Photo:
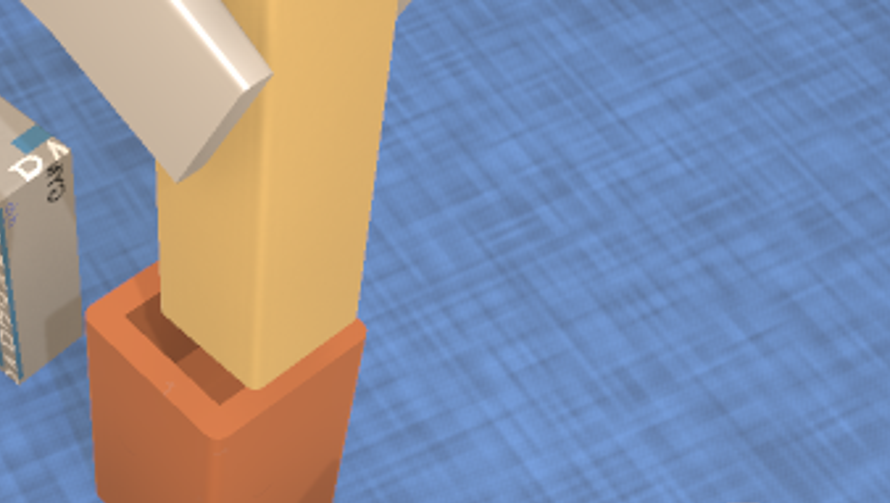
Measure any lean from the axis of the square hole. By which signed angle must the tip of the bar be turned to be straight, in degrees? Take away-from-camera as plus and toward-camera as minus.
+2°
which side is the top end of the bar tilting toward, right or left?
left
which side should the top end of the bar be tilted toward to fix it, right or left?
right
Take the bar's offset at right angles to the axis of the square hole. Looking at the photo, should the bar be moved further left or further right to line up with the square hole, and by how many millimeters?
Further left, 5 mm
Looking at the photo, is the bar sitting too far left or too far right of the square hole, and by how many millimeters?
Too far right, 5 mm
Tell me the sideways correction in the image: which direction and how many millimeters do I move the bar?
Left, 5 mm
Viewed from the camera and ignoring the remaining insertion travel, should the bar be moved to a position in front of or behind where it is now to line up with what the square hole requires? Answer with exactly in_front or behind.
behind
